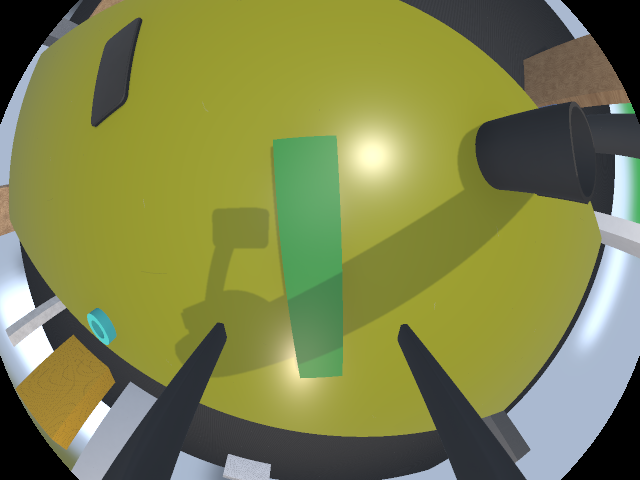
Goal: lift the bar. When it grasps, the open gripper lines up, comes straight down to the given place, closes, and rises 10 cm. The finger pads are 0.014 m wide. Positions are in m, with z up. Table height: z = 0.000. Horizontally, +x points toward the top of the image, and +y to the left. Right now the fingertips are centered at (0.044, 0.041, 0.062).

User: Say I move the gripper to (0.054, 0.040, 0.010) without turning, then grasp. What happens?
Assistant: It's held firmly, and lifts cleanly.
